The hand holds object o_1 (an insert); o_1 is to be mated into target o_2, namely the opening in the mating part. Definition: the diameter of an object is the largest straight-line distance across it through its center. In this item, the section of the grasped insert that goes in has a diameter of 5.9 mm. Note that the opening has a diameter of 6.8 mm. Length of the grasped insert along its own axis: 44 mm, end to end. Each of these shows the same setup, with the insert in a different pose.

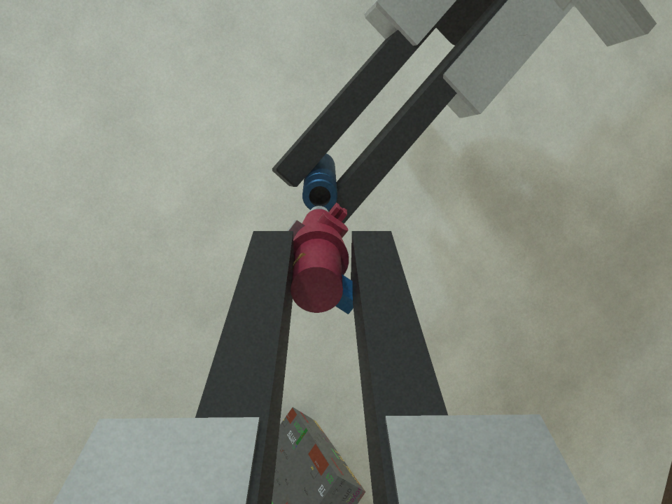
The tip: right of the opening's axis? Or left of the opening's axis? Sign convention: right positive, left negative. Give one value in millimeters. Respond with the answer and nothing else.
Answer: -0.1
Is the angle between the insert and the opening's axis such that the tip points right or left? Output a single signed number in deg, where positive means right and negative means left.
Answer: 0
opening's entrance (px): [319, 196]

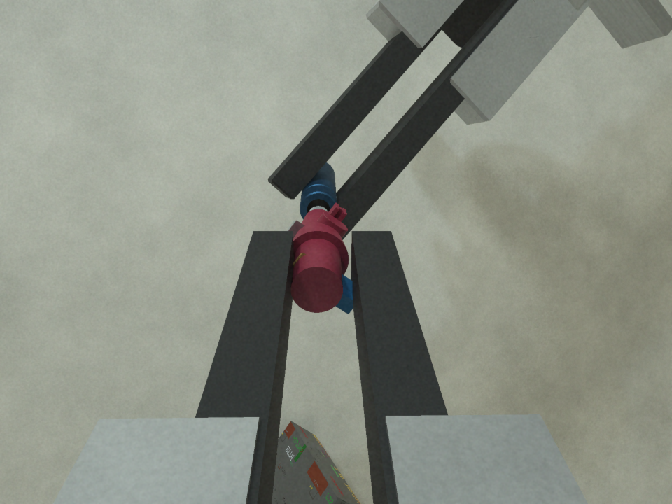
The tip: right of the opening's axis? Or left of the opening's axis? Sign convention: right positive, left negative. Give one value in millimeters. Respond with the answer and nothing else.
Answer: 0.0
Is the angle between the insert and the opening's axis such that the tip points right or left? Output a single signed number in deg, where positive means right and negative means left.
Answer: 0
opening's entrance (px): [318, 209]

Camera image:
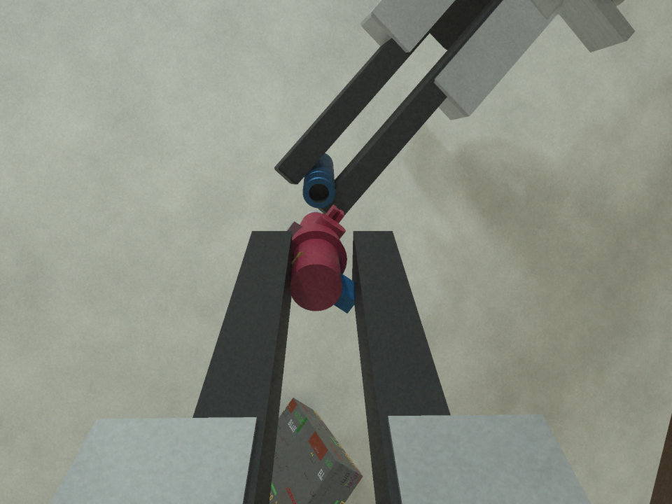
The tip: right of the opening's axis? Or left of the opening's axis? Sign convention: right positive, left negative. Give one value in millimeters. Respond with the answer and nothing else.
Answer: -0.9
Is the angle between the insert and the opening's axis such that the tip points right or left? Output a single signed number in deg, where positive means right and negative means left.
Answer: -1
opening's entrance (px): [318, 193]

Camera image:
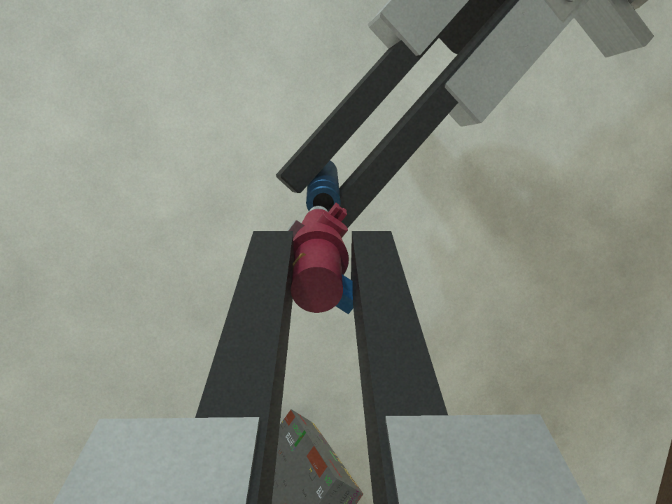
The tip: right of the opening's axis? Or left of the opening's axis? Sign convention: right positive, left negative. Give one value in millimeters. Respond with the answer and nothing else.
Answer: -1.5
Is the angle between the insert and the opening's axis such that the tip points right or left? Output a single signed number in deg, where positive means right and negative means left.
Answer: 0
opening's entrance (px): [323, 203]

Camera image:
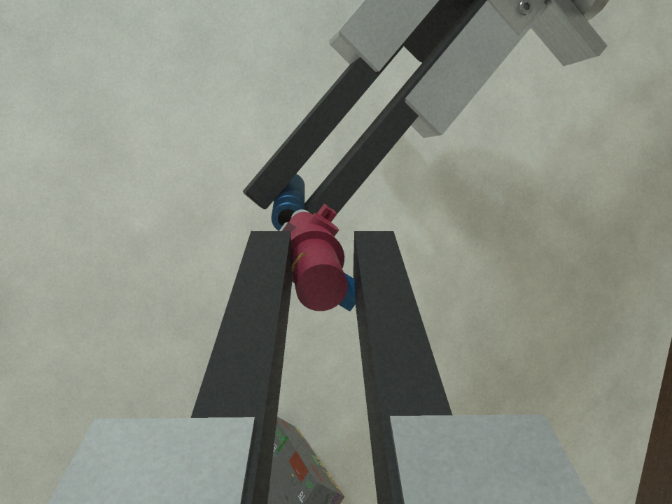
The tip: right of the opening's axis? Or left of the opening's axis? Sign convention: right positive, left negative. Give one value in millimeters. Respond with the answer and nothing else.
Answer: 4.0
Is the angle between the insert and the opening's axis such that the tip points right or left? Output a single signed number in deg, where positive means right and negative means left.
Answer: -6
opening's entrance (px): [288, 218]

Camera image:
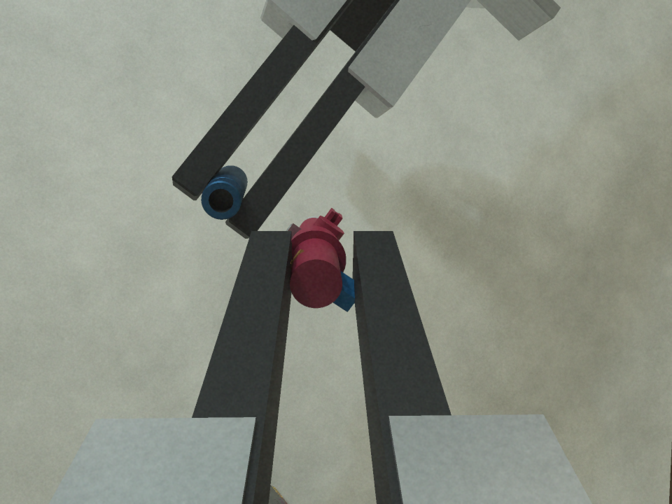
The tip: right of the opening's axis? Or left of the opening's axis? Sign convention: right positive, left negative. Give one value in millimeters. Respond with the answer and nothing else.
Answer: 25.6
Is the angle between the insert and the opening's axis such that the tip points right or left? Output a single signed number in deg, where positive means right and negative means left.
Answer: 3
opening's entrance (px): [221, 200]

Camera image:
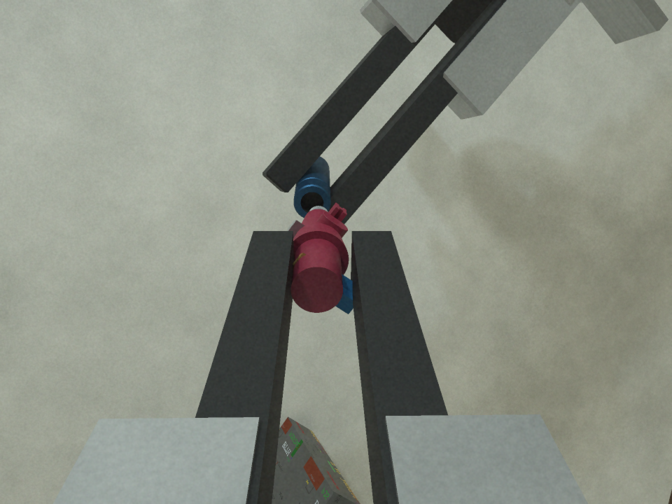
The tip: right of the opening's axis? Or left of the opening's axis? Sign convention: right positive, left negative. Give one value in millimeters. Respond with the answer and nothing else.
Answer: 2.0
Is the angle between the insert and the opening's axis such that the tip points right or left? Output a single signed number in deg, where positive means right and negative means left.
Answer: 0
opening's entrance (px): [312, 202]

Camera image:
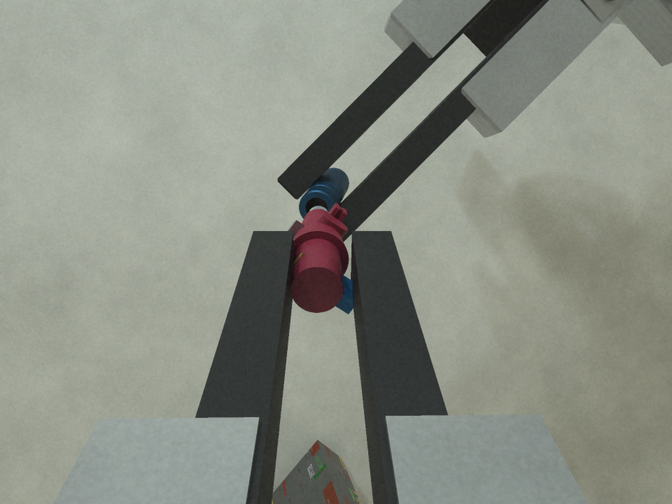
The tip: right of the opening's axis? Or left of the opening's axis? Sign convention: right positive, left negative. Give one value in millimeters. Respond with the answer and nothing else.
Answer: 2.1
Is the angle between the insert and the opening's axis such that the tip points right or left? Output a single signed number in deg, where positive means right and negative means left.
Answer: -10
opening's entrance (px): [316, 208]
